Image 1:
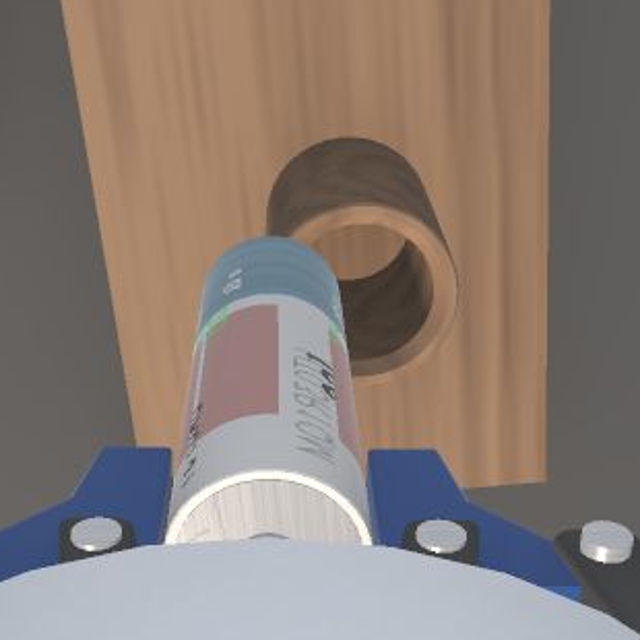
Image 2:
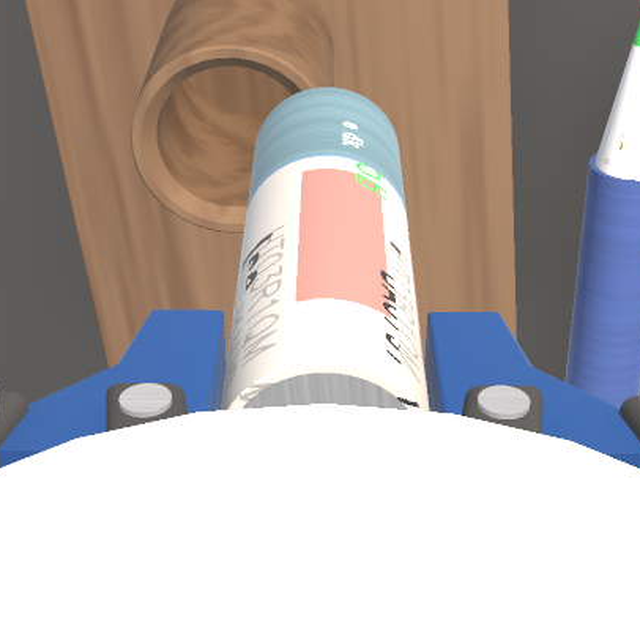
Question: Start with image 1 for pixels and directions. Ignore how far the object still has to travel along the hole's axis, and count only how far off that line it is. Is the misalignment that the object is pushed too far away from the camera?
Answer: No
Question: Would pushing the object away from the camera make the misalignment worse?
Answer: No
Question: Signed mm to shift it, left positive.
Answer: -13.9 mm
